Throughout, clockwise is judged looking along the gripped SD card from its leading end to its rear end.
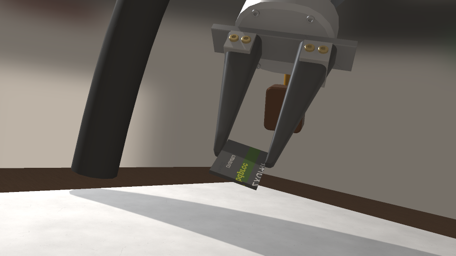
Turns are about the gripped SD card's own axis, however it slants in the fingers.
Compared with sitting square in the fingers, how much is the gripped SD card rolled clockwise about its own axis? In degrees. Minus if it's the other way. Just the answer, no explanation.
9
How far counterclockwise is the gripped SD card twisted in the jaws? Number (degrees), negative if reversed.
-9
